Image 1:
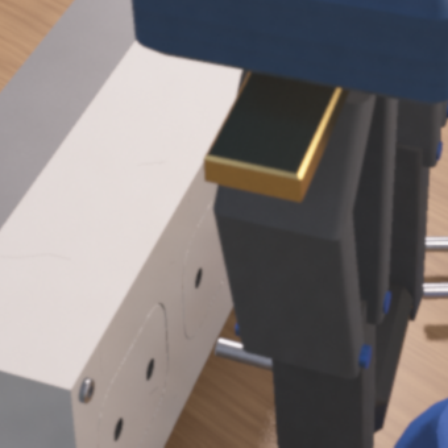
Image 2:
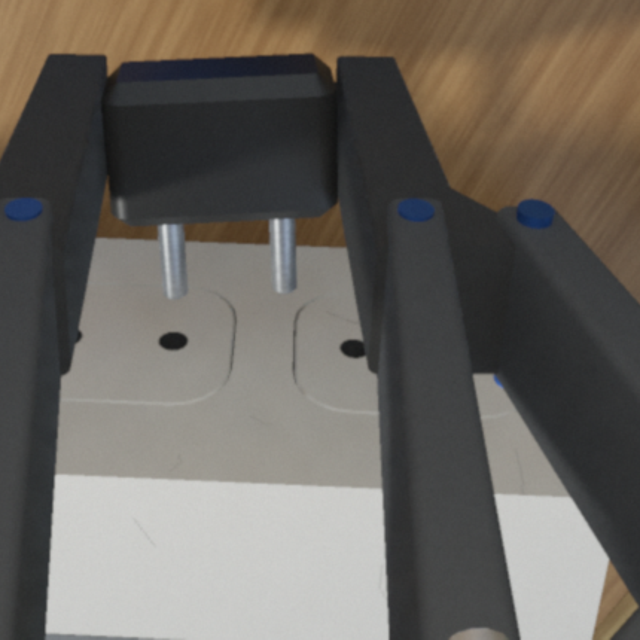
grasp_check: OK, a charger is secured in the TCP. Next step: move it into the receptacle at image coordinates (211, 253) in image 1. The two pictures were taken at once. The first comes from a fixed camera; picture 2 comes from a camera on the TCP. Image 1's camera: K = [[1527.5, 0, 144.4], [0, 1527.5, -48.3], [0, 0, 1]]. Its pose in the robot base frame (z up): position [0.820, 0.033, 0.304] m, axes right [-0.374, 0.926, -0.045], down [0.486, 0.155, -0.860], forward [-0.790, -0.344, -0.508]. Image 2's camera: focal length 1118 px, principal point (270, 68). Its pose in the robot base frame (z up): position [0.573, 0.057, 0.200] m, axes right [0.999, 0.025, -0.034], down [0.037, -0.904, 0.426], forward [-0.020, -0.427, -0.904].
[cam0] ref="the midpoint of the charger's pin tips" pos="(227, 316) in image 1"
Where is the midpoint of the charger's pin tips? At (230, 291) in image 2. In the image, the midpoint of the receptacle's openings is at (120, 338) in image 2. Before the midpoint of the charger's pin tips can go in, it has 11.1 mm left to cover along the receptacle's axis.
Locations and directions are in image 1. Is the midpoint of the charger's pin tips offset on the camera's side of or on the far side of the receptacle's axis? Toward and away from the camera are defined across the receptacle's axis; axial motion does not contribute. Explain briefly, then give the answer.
Image 1: tip at (227, 316), receptacle at (211, 253)
Image 2: tip at (230, 291), receptacle at (120, 338)
Let g be the gap along the axis, d the offset away from image 1's camera, and s the offset downward in image 1
s ≈ 13.9 mm
In image 1 it looks 7.0 mm out along the axis: 0.96 g + 0.27 d = 7.0
In image 2 it looks 19.3 mm across the axis (right is positive): -0.57 d + 0.82 s = 19.3
Solving: g = 11.2 mm, d = -13.9 mm
Answer: Camera's side
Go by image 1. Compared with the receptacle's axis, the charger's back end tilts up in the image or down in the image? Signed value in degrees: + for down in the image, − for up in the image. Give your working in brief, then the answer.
Tip at (227, 316)
30 mm back along its center line: (349, 349)
If it were straight, that would be at (348, 347)
The difference has a component of 2.3 px down in the image
At about 4.35 px/mm, that's 2.3 / 4.35 = 0.5 mm
Its back end leans asin(0.5 / 30) = 1° that way, so its tip points up in the image
Answer: +1
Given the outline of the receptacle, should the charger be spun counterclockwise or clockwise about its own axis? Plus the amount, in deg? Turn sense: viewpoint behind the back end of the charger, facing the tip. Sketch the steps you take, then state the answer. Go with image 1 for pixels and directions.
Across its tip, its midline runs from (213, 353) to (240, 282)
Matched to the receptacle, that would run from (214, 350) to (240, 284)
So it's rolled about 4° counterclockwise
Answer: Clockwise, 4 deg
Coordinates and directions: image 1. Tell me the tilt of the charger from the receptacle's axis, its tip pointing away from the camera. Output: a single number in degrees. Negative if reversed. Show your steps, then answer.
If it were straight, the charger would be seen about 76° from end-on
It's seen about 82° from end-on
Its back end leans 82 - 76 = 6° away from the camera, so its tip points towards the camera
Answer: -6
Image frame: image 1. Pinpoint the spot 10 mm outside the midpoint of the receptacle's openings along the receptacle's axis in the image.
(249, 262)
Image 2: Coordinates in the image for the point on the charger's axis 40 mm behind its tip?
(218, 77)
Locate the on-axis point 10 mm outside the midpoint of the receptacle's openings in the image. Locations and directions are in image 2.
(118, 293)
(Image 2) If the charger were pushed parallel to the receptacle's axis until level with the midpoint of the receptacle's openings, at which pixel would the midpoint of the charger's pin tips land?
(229, 342)
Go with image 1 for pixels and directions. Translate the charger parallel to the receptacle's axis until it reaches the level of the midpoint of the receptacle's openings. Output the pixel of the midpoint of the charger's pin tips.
(184, 305)
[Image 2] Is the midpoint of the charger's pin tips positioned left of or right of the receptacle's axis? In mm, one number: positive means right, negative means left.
+19.5
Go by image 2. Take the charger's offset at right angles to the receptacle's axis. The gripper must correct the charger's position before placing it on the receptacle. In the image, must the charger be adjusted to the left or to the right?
To the left
